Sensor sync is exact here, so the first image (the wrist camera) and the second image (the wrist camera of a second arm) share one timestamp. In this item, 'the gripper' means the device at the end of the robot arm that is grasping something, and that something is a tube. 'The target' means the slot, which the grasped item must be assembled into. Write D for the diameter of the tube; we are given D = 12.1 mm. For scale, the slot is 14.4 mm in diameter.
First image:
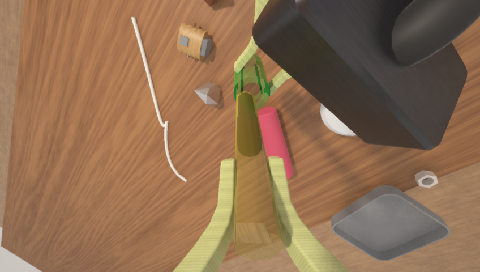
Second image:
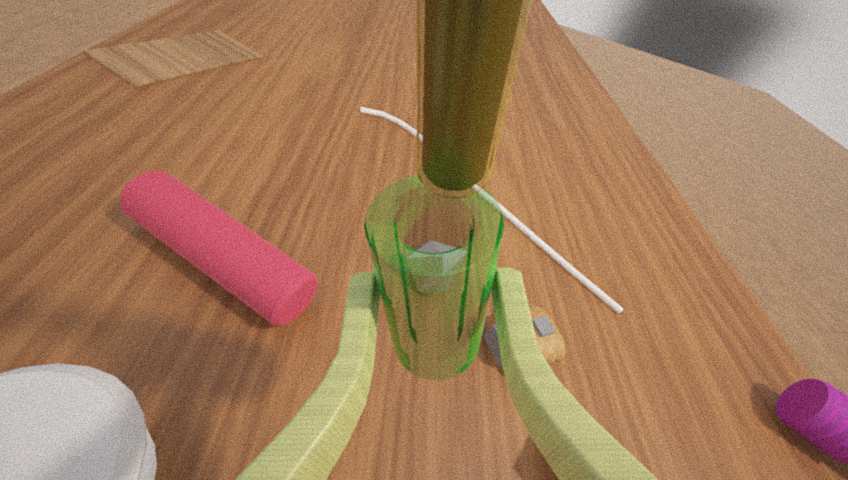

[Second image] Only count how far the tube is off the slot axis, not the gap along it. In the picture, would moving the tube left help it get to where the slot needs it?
Yes
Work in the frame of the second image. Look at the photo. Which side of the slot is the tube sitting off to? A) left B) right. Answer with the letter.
B
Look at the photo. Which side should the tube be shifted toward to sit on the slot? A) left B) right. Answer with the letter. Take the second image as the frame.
A
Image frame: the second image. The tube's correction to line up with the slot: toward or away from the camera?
Toward
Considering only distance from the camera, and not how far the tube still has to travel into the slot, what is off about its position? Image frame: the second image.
It is too far from the camera
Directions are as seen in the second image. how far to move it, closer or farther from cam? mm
closer, 3.1 mm
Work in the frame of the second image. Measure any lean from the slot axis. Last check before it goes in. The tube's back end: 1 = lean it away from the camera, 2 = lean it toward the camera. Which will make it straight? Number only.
1
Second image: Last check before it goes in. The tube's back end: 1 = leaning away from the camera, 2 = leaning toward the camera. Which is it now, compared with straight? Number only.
2
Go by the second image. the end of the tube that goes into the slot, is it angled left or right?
left
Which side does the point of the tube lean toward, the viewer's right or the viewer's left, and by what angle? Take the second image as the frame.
The viewer's left, 3°
